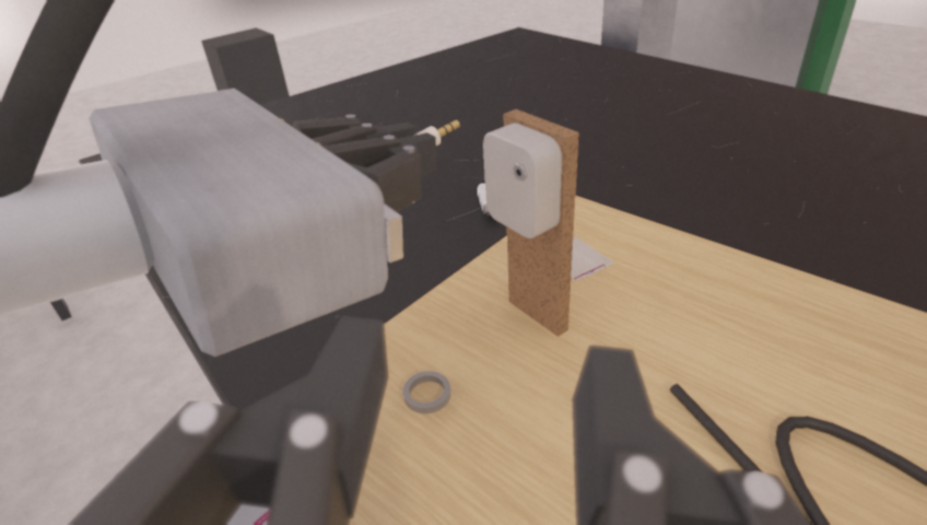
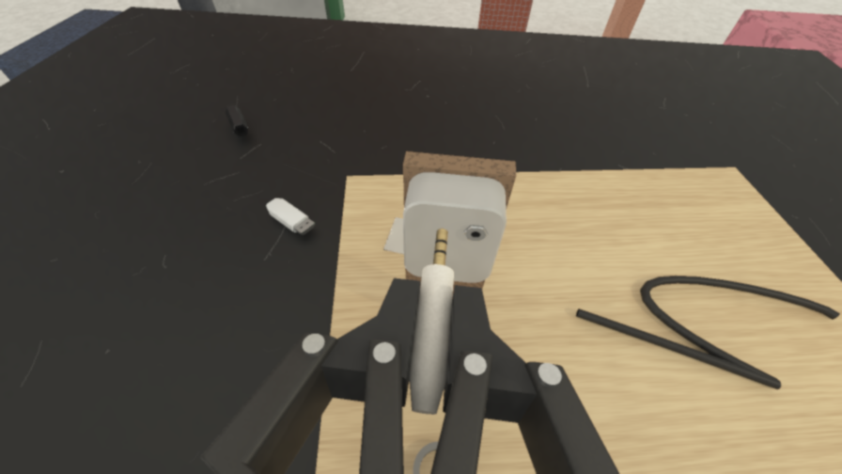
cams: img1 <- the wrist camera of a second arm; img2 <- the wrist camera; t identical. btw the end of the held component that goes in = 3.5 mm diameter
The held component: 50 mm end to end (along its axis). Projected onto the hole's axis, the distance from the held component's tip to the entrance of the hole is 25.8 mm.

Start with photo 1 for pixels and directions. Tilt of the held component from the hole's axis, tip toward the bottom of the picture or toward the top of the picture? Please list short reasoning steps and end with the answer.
Tip at (458, 123)
10 mm back along its center line: (441, 131)
If it were straight, that would be at (441, 129)
The difference has a component of 2.3 px toward the bottom of the picture
At about 2.19 px/mm, that's 2.3 / 2.19 = 1.1 mm
Its back end leans asin(1.1 / 10) = 6° that way, so its tip points toward the top of the picture
So: Up
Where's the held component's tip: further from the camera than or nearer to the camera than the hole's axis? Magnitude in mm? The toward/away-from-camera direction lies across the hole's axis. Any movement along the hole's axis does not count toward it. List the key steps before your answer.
Photo 1: tip at (458, 123), hole at (518, 172)
Photo 2: tip at (442, 230), hole at (475, 234)
Let g be the gap along the axis, d the offset away from photo 1's camera, and s the offset downward in photo 1
s ≈ -33.4 mm
In photo 1 it looks 16.9 mm out along the axis: 0.8 g + 0.59 d + 0.04 s = 16.9
In photo 2 it looks -9.9 mm across the axis (right is positive): -0.91 d + 0.41 s = -9.9
Solving: g = 25.9 mm, d = -4.2 mm
So: Nearer, 4.2 mm
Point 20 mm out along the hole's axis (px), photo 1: (488, 186)
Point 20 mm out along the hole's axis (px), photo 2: (474, 275)
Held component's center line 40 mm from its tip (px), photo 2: (428, 367)
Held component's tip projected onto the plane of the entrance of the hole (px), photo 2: (448, 174)
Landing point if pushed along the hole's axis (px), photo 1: (499, 107)
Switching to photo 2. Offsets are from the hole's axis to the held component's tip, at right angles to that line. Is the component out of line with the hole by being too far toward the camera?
Yes
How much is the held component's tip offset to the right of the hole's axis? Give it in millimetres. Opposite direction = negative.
-11.5
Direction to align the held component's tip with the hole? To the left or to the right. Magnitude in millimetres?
Right, 11.5 mm
